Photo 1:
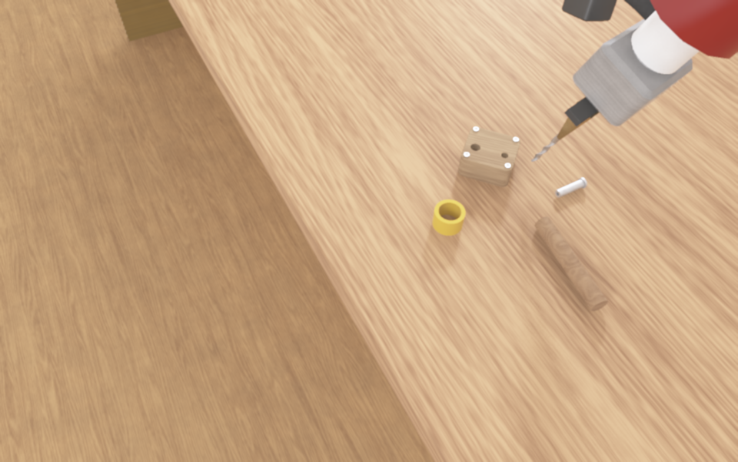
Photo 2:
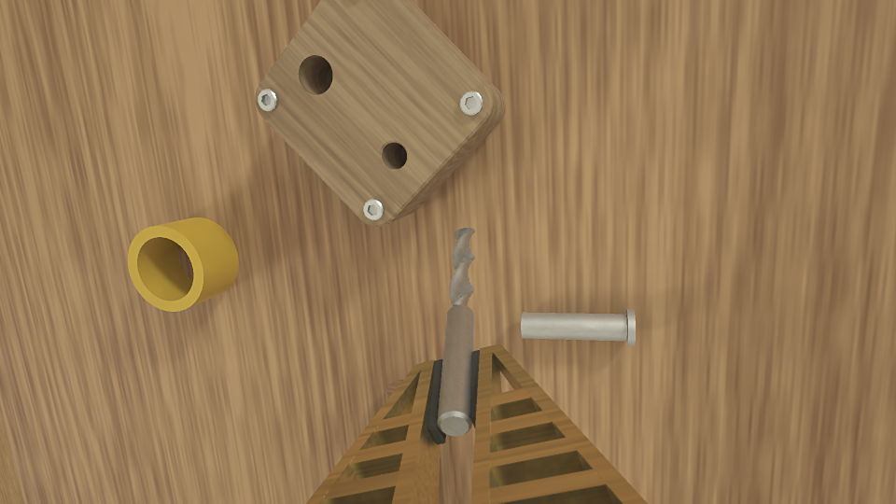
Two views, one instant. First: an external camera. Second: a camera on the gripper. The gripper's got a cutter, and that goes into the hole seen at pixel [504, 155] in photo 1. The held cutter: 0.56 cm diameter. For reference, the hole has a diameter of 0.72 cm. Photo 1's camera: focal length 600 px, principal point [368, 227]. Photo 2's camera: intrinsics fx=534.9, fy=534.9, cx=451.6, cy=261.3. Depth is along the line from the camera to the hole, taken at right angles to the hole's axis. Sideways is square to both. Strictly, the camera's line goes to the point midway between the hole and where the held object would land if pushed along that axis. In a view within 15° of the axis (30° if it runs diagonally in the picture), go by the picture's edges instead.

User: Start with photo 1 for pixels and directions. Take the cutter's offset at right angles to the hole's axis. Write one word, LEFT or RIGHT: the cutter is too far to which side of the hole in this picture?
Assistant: RIGHT
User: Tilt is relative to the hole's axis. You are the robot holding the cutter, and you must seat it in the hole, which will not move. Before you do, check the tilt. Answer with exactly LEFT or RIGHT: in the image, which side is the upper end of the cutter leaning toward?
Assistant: RIGHT
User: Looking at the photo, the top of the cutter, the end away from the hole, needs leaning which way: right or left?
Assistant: left
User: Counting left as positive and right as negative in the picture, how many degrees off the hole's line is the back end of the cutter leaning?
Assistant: -20°
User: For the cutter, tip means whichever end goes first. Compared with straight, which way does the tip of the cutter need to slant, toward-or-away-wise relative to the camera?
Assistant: Toward the camera
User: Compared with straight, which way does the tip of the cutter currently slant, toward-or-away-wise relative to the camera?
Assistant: Away from the camera
